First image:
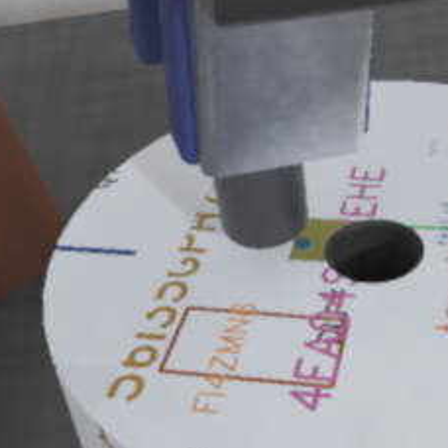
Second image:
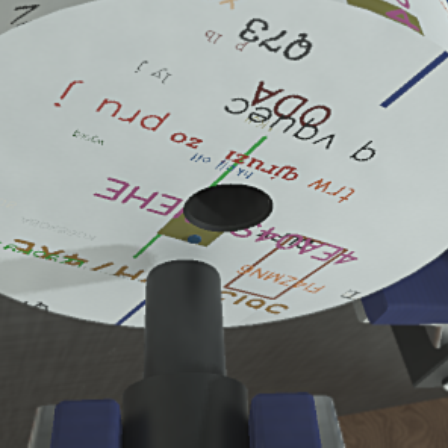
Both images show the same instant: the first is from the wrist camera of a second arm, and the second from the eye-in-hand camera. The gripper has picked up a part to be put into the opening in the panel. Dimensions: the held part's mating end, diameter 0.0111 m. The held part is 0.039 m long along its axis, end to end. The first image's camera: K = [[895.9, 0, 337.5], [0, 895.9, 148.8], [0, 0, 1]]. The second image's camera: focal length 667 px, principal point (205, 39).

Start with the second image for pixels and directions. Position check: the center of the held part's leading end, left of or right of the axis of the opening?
left
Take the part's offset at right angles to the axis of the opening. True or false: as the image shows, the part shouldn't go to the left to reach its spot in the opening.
True
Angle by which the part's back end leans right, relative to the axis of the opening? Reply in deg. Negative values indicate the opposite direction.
0
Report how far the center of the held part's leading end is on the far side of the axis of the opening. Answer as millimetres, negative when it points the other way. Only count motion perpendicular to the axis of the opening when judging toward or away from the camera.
11.8
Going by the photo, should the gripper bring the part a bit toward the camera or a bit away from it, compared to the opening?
A bit toward the camera, 11.8 mm.
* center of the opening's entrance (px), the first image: (374, 249)
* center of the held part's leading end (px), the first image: (265, 222)
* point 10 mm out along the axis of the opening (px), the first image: (370, 185)
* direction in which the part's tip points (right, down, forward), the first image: [0.07, 0.83, 0.55]
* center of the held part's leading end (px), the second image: (183, 276)
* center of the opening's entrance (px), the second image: (228, 209)
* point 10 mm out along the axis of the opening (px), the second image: (233, 276)
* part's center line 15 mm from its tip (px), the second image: (184, 383)
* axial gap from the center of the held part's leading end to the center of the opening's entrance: 3.9 mm
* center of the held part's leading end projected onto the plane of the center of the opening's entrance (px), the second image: (182, 252)
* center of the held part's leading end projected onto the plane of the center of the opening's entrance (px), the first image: (269, 246)
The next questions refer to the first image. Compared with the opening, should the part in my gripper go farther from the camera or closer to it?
It should go closer to the camera.
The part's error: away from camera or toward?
Away from the camera.
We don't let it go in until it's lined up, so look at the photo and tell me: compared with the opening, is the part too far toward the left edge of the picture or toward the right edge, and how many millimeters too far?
Toward the left edge, 13.4 mm
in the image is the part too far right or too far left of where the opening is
too far left
